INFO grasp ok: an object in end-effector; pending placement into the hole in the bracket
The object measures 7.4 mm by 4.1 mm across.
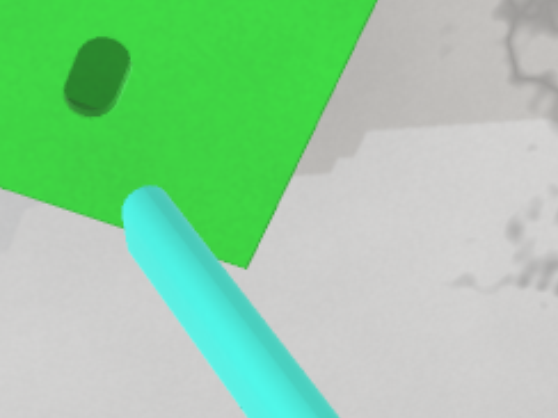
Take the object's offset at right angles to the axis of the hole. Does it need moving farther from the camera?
No.
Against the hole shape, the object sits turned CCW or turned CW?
CCW
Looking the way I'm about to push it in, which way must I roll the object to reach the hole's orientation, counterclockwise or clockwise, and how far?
Clockwise, 30°.
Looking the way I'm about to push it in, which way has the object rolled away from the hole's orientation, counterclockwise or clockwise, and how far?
Counterclockwise, 30°.
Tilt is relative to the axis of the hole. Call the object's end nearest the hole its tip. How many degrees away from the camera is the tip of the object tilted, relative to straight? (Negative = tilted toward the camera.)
-9°
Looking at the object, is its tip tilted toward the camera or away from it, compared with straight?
toward
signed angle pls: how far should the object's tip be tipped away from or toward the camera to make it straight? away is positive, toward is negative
+9°
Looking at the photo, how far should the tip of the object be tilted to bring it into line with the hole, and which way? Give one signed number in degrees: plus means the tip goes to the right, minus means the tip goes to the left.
16°
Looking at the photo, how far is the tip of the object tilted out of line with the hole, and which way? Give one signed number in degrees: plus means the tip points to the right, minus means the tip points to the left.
-16°
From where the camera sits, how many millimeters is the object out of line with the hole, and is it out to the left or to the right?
2.0 mm, to the right
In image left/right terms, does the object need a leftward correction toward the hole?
Yes
